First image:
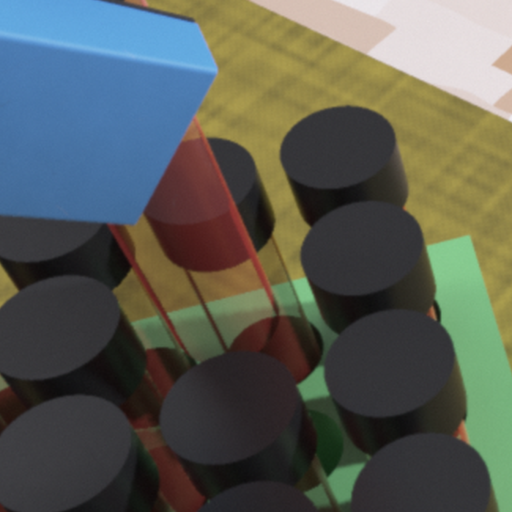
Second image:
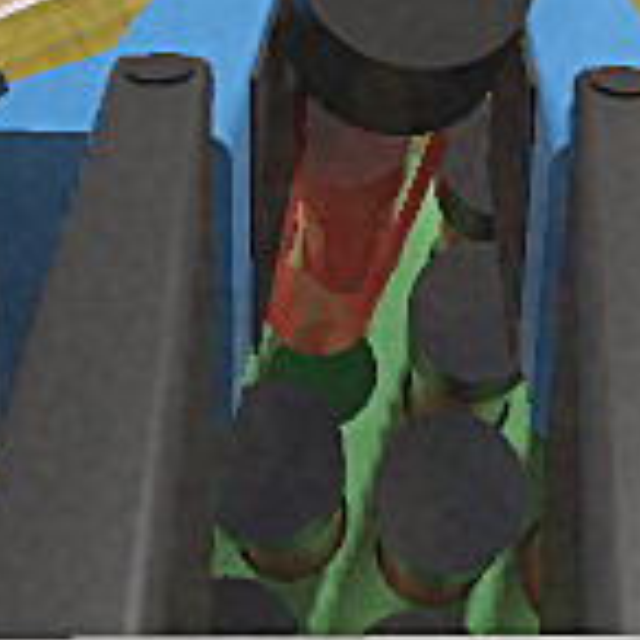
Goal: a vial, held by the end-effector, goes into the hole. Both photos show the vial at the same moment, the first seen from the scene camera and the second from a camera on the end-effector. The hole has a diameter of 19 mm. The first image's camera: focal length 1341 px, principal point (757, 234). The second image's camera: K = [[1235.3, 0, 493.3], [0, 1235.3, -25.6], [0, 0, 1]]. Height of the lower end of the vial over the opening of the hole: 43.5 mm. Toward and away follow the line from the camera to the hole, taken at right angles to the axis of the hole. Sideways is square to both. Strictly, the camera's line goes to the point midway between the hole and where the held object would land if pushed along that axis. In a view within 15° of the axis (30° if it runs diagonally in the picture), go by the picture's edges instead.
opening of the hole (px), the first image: (292, 451)
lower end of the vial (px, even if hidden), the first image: (229, 323)
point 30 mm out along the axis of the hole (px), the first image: (249, 364)
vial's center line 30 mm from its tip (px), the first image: (177, 223)
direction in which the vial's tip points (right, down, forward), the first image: [-0.08, 0.54, 0.84]
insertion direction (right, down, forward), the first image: [-0.03, 0.63, 0.78]
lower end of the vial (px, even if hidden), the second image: (318, 299)
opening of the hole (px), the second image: (323, 373)
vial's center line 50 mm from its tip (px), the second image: (357, 169)
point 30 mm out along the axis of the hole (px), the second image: (316, 325)
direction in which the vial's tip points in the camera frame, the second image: [-0.20, 0.51, 0.84]
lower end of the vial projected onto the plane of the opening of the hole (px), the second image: (328, 373)
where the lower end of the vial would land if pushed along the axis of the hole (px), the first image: (293, 455)
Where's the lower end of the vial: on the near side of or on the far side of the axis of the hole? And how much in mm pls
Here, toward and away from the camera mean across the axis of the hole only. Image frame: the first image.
near side, 1 mm
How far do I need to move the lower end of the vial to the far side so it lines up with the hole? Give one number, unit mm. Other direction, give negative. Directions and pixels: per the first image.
1
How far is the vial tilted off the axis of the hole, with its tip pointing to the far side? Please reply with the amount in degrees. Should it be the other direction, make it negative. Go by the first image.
6.9
